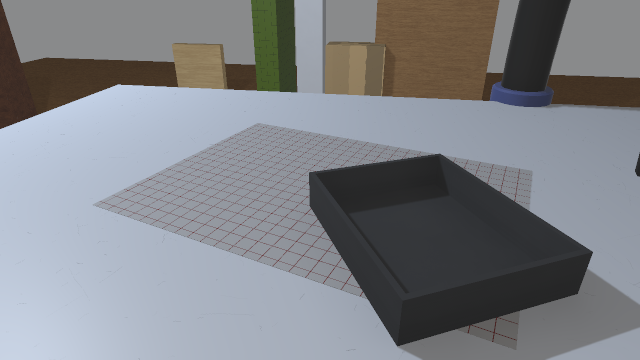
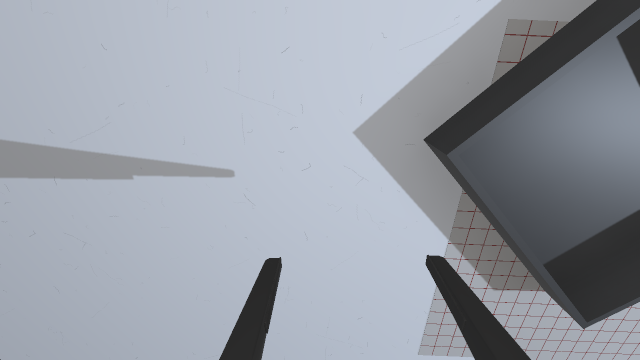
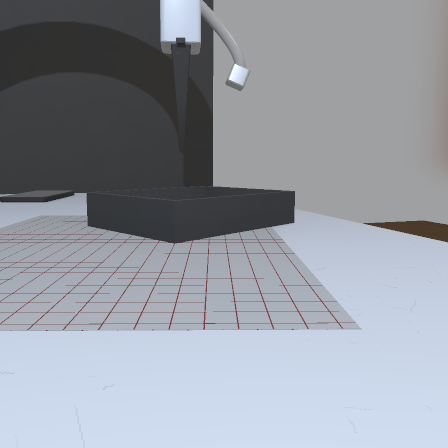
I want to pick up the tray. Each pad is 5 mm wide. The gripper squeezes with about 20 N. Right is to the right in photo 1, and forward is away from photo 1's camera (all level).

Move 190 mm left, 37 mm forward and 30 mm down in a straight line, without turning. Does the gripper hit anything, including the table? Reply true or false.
false
